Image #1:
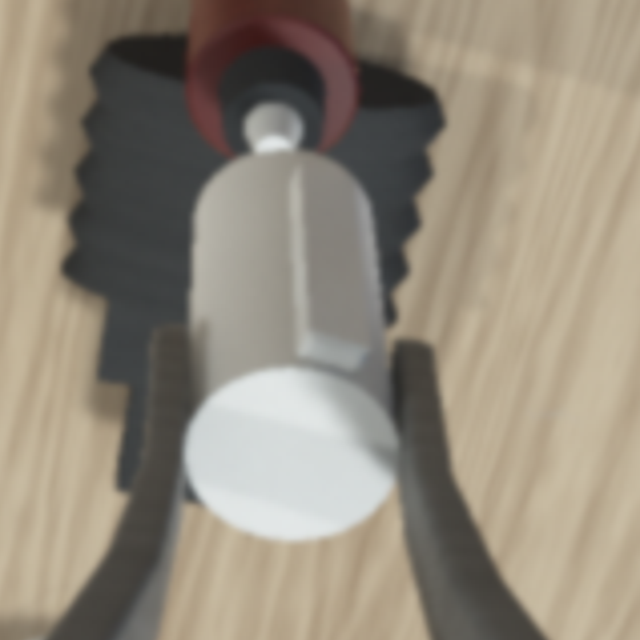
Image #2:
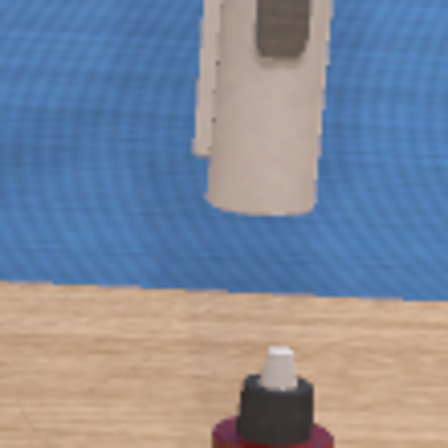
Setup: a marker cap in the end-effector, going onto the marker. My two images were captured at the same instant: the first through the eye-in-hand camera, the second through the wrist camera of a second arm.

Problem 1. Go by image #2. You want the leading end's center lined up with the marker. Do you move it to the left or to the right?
Right
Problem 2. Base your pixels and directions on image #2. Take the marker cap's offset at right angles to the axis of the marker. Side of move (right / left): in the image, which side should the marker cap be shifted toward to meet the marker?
Right
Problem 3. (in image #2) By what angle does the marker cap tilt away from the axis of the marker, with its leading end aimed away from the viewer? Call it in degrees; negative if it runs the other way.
0.0
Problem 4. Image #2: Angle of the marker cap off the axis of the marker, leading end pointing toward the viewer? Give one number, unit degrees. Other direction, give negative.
0.0
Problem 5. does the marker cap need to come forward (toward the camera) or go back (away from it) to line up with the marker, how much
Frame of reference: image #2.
back, 1 mm
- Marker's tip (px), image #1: (274, 152)
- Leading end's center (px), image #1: (282, 223)
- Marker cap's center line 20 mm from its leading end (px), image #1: (287, 347)
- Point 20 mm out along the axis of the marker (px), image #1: (277, 252)
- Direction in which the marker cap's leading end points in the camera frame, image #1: [0.08, -0.44, 0.90]
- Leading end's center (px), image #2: (260, 204)
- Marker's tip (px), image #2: (280, 350)
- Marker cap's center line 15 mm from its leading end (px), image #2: (268, 105)
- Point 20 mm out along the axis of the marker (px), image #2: (291, 224)
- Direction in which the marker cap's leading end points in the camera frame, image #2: [-0.07, 0.95, 0.30]
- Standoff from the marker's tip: 23 mm
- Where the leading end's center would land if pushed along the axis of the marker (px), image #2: (248, 350)
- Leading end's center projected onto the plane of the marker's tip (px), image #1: (278, 109)
